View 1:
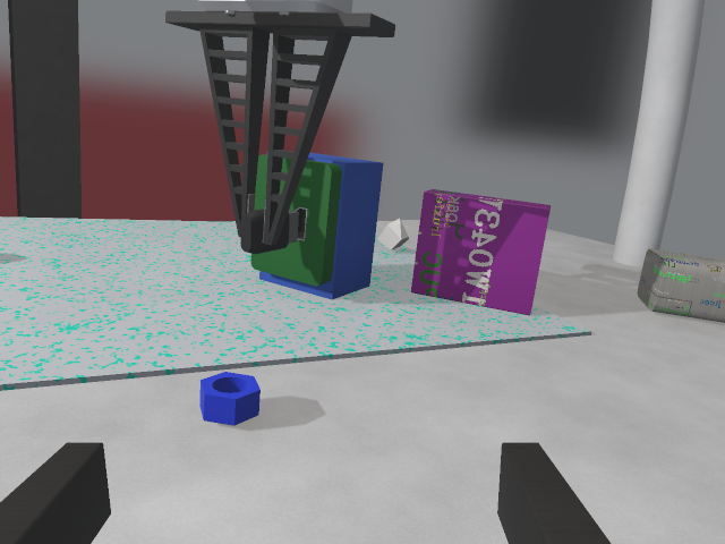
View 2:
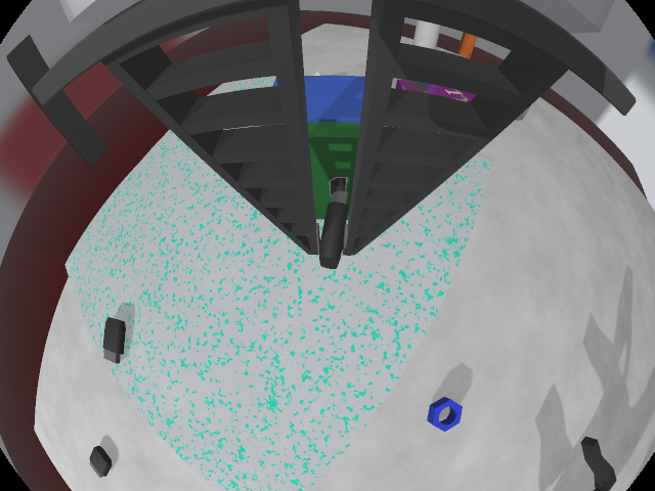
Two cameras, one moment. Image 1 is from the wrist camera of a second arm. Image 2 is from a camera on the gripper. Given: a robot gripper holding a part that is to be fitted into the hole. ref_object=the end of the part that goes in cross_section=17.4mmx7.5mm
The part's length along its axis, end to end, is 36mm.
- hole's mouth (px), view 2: [338, 188]
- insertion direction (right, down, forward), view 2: [0.02, -0.92, 0.39]
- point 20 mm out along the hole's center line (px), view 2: [337, 220]
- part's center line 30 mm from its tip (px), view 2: [330, 252]
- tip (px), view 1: [293, 225]
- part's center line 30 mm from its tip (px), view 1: [253, 232]
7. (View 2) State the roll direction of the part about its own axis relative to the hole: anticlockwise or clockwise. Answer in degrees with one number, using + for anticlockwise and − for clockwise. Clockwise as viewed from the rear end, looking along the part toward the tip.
-0.6
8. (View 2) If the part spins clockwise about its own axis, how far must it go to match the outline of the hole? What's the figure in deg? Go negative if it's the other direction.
-0.6
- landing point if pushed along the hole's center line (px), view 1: [301, 224]
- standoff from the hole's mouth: 7 mm
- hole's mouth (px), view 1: [299, 223]
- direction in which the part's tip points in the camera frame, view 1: [0.63, -0.18, 0.75]
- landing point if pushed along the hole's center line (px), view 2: [340, 188]
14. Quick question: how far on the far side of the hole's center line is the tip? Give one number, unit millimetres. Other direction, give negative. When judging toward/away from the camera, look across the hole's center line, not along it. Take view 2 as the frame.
1
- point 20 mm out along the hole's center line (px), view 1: [278, 226]
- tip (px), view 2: [340, 199]
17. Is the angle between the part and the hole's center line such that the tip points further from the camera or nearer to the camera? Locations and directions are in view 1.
nearer
